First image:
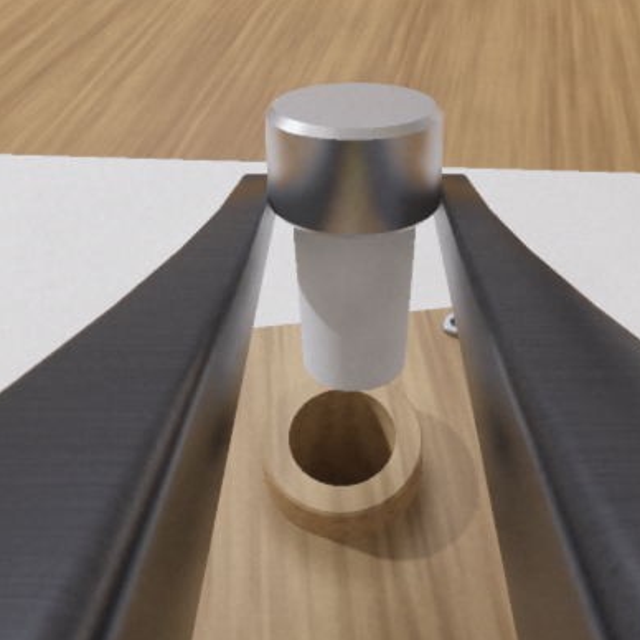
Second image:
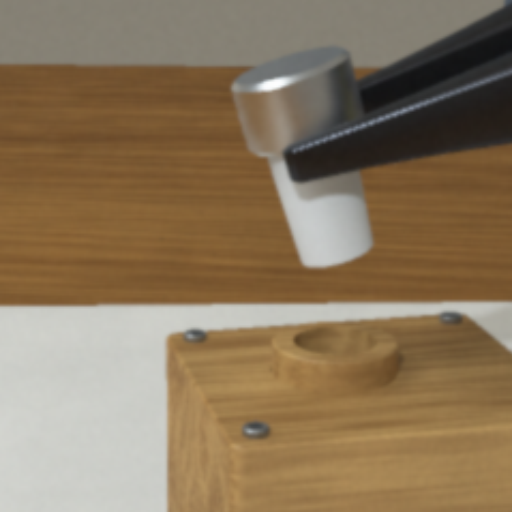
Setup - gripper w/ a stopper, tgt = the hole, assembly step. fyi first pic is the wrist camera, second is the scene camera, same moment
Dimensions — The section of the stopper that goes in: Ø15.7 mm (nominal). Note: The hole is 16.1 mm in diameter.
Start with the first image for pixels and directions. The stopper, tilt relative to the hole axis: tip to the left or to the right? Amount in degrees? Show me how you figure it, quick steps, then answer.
Tip at [354, 358]
30 mm back along its center line: [354, 152]
If it were straight, that would be at [353, 188]
The difference has a component of 2.5 px to the right
At about 8.29 px/mm, that's 2.5 / 8.29 = 0.3 mm
Its upper end leans asin(0.3 / 30) = 1° that way, so its tip points to the left
=> 1° left
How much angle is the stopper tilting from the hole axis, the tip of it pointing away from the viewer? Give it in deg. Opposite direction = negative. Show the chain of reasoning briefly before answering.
Tip at [354, 358]
30 mm back along its center line: [354, 152]
If it were straight, that would be at [353, 188]
The difference has a component of 43.4 px away from the viewer
At about 5.09 px/mm, that's 43.4 / 5.09 = 8.5 mm
Its upper end leans asin(8.5 / 30) = 16° that way, so its tip points toward the viewer
=> -16
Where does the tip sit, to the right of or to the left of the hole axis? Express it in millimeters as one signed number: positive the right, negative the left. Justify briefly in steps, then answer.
Tip at [354, 358], hole at [342, 434]
Gap along the axis ≈ 17.2 mm
Pushed straight in, it lands at [355, 434]
Its miss has a component of 12.9 px to the right
Scale that way ≈ 6.67 px/mm
Offset = 12.9 / 6.67 = 1.9 mm
=> 1.9
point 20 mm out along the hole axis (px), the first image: [340, 345]
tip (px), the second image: [337, 252]
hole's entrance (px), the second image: [335, 340]
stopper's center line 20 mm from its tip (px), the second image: [311, 152]
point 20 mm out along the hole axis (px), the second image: [339, 240]
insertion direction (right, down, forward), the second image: [0.02, 0.91, 0.41]
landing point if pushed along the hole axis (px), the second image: [333, 337]
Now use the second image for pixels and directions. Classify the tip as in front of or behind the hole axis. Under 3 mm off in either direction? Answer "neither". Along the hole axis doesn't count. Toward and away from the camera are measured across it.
neither
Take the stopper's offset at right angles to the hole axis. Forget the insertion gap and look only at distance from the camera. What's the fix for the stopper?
Move it toward the camera.
